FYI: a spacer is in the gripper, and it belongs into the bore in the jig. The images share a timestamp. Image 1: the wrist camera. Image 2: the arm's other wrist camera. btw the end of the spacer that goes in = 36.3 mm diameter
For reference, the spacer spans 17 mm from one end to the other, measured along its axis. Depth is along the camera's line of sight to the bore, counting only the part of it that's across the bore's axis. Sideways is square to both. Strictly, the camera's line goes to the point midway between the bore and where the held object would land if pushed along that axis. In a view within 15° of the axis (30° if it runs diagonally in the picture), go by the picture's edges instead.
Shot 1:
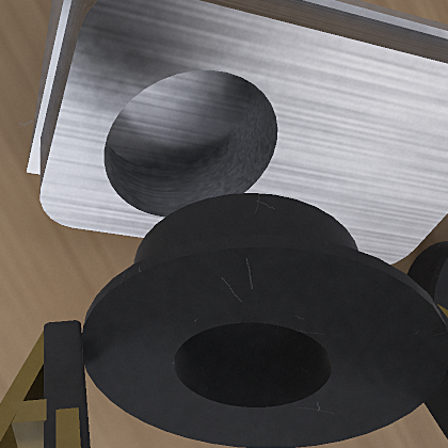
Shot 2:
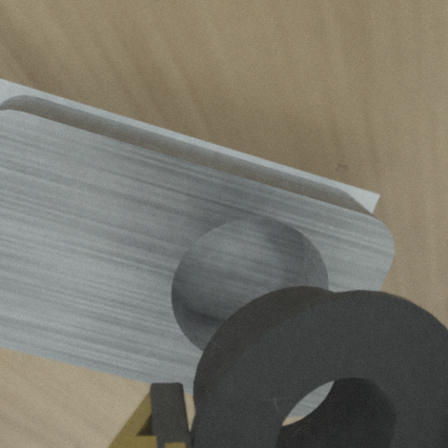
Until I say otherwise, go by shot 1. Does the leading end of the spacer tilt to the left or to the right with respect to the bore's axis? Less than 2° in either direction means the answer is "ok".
Right
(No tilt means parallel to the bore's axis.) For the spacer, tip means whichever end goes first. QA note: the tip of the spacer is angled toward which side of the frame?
Right
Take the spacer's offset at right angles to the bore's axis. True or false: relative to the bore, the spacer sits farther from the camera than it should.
True
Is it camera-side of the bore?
No.
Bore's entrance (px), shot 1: (190, 152)
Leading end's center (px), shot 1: (241, 277)
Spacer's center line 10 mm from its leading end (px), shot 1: (245, 326)
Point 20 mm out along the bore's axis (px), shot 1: (213, 210)
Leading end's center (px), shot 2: (285, 376)
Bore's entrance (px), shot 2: (250, 293)
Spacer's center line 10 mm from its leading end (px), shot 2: (313, 409)
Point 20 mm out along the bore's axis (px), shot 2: (268, 336)
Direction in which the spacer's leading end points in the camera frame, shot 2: [-0.27, -0.27, 0.92]
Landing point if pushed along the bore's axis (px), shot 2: (247, 289)
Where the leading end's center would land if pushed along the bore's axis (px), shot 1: (192, 155)
